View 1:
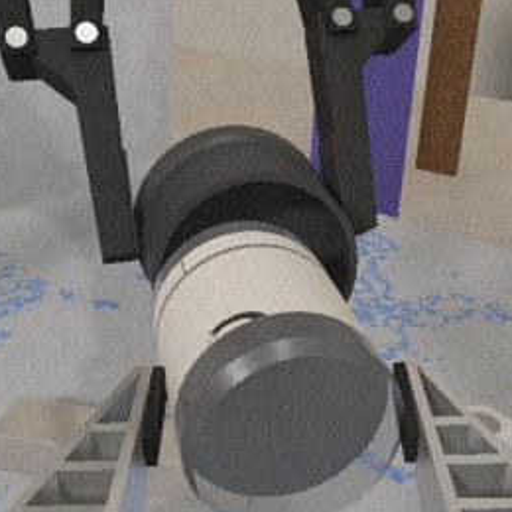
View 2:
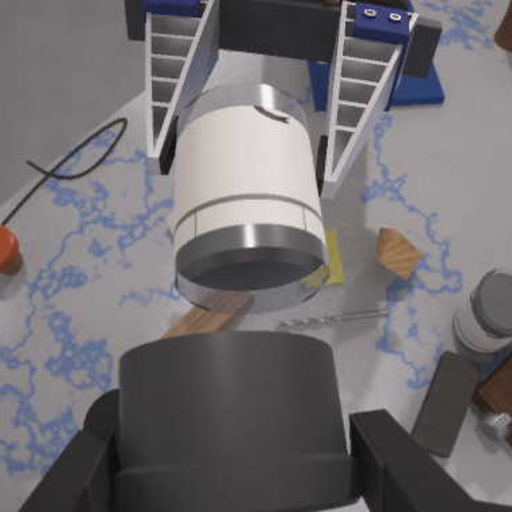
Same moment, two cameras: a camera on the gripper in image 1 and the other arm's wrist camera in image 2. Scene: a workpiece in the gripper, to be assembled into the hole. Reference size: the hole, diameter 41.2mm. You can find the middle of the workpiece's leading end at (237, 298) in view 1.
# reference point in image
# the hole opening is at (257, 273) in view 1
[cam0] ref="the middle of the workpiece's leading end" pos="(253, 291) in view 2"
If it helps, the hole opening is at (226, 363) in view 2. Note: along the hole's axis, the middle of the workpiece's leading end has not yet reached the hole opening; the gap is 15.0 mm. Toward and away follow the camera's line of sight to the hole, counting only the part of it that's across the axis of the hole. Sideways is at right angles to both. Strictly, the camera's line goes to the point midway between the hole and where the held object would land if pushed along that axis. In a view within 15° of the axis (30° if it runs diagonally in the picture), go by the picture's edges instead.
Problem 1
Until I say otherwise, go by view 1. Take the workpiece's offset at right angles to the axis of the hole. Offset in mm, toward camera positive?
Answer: 4.8 mm

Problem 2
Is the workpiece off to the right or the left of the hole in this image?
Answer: The left
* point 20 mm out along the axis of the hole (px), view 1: (279, 317)
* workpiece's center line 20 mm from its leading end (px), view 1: (259, 351)
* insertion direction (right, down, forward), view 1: [-0.22, -0.41, 0.89]
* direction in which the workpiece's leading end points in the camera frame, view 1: [-0.22, -0.41, 0.88]
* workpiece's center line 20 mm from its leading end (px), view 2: (247, 211)
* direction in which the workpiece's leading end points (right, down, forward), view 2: [0.13, 0.85, -0.51]
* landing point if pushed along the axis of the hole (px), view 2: (259, 358)
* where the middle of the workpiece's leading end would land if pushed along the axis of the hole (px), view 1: (224, 266)

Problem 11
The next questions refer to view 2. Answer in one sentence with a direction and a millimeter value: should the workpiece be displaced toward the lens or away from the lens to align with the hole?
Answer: It should be displaced 2.5 mm away from the lens.

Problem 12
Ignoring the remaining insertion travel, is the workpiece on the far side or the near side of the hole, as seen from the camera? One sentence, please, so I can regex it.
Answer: It is on the near side.
